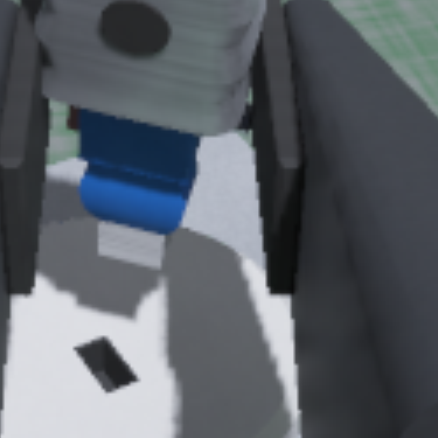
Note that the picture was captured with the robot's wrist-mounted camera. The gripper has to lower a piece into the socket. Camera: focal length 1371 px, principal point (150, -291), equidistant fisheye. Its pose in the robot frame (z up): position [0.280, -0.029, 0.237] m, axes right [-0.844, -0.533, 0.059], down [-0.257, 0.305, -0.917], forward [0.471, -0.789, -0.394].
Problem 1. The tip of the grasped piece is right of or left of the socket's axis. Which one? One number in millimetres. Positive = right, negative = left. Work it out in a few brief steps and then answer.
Tip at (133, 250), socket at (106, 364)
Gap along the axis ≈ 15.8 mm
Pushed straight in, it lands at (125, 355)
Its miss has a component of 18.4 px right
Scale that way ≈ 9.95 px/mm
Offset = 18.4 / 9.95 = 1.8 mm
Answer: +1.8
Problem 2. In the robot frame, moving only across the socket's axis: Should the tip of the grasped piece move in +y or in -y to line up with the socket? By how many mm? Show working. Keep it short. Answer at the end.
Move right ≈ -1.9 mm, along [-0.86, -0.51, 0.00]
Move away from the camera ≈ -1.3 mm, along [0.51, -0.86, 0.00]
y: -1.9 × -0.51 + -1.3 × -0.86 = 2.1 mm
Answer: 2.1 mm +y
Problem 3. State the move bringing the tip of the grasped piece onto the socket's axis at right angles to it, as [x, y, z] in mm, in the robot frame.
[0.9, 2.1, 0.0]
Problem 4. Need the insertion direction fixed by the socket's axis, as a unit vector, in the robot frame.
[0.00, 0.00, -1.00]
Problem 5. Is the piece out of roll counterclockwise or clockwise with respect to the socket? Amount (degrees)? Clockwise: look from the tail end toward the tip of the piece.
44 degrees counterclockwise
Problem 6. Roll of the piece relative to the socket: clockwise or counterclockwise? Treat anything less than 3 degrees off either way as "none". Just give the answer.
Counterclockwise
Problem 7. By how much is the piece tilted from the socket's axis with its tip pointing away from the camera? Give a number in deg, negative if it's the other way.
+6
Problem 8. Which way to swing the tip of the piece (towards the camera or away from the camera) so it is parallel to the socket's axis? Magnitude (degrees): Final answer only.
6 degrees towards
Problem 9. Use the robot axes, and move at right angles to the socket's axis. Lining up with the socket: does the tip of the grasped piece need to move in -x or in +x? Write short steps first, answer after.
Move right ≈ -1.9 mm, along [-0.86, -0.51, 0.00]
Move away from the camera ≈ -1.3 mm, along [0.51, -0.86, 0.00]
x: -1.9 × -0.86 + -1.3 × 0.51 = 1.0 mm
Answer: +x
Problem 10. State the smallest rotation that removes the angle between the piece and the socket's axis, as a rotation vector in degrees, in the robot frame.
[5, 3, 0]
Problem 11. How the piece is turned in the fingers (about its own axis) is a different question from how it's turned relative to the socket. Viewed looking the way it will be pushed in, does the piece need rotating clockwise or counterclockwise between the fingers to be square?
counterclockwise
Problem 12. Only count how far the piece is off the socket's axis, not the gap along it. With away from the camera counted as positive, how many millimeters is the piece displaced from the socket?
1.3 mm
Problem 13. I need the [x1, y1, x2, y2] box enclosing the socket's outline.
[76, 337, 136, 391]
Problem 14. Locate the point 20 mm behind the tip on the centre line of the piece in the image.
(145, 105)
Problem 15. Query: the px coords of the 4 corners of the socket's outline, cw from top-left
(76, 348), (104, 337), (136, 379), (107, 391)
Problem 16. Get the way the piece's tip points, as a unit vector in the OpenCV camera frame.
[-0.06, 0.87, 0.48]
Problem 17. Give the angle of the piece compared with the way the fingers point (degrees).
82
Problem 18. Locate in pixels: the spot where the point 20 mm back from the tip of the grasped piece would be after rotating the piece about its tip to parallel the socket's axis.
(145, 89)
